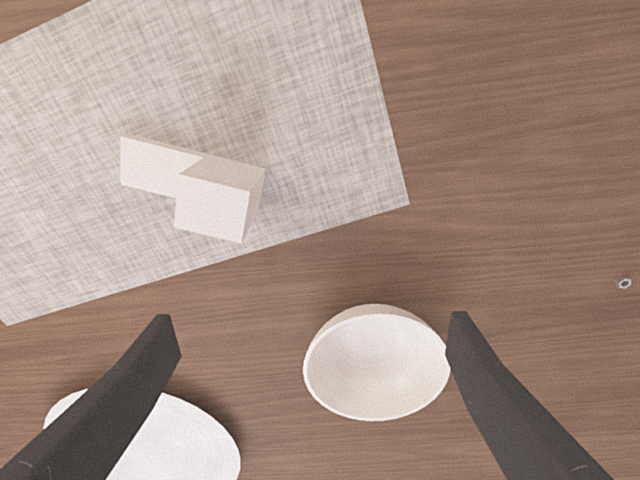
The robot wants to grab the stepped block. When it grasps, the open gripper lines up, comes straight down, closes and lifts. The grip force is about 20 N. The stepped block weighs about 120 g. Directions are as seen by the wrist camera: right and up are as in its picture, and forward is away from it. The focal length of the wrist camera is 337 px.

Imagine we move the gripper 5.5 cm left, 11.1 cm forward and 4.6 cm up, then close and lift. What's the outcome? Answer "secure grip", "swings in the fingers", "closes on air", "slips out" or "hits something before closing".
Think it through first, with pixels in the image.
Open fingertips: (166, 230) and (312, 227)
Their height above the table: 4.8 cm
Way in: clear.
The fingers overlap it by 1.2 cm from their tips.
Width at the pads: 4.7 cm
Once gripped, the pads press on it about 5° from head-on.
Weight: about 120 g
Center of mass: (210, 189), 2.2 cm horizontally from the middle of where it's gripped
The pads can hold that.
Answer: secure grip

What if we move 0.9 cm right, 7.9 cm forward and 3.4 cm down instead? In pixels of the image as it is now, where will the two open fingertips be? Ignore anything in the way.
(242, 354) and (413, 353)

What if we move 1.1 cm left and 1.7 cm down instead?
(148, 380) and (419, 379)

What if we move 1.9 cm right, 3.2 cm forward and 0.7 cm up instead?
(241, 304) and (461, 301)

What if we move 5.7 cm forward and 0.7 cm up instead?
(218, 295) and (409, 292)

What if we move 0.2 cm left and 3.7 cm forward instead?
(203, 315) and (416, 313)

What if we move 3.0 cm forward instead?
(202, 319) and (424, 317)

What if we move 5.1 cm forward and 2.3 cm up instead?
(215, 267) and (411, 264)
